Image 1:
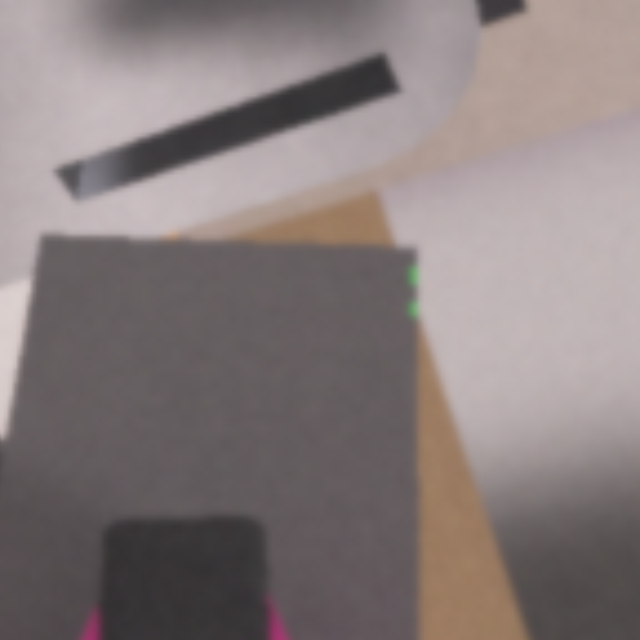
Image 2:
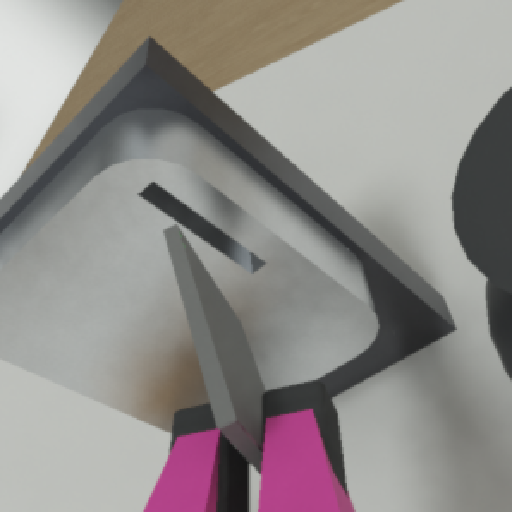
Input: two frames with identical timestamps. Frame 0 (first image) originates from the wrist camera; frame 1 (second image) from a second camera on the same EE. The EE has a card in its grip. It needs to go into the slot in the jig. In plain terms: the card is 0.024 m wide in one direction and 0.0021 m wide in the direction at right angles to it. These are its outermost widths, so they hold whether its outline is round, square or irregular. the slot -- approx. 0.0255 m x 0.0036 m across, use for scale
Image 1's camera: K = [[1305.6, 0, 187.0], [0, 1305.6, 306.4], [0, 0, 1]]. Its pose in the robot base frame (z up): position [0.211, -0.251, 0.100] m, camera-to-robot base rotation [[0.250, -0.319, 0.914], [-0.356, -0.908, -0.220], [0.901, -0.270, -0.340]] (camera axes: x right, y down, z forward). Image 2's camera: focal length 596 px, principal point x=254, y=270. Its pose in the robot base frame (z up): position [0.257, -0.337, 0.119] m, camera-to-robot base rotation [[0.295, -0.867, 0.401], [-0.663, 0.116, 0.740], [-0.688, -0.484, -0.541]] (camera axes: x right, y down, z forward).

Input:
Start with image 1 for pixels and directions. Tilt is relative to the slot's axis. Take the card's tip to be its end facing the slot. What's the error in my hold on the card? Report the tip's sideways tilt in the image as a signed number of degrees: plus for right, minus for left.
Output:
2.3°

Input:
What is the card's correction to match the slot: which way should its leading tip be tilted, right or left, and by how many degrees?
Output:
Left, 2.3 degrees

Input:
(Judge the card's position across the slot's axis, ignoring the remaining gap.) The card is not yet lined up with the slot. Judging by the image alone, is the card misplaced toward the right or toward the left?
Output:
Toward the right

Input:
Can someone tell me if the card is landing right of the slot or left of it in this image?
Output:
It's landing right of it.

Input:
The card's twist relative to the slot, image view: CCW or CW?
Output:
CW

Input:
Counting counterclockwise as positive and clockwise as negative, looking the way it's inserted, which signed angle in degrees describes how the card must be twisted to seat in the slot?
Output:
22.9°

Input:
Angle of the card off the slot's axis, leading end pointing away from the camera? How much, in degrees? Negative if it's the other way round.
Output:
-11.9

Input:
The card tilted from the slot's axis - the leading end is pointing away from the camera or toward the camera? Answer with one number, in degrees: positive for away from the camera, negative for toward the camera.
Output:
-11.9
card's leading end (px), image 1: x=226, y=247
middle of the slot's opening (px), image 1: x=221, y=132
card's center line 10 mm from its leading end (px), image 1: x=215, y=384
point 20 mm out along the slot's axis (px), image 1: x=212, y=342
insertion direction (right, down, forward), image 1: [0.04, -0.72, 0.69]
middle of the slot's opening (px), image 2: x=206, y=231
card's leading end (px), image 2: x=205, y=279
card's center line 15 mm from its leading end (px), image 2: x=230, y=355
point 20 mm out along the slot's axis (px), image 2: x=207, y=323
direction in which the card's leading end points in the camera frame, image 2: [-0.27, -0.66, 0.70]
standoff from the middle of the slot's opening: 11.8 mm
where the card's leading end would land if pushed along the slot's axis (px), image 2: x=204, y=228
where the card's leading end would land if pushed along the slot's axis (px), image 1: x=230, y=131
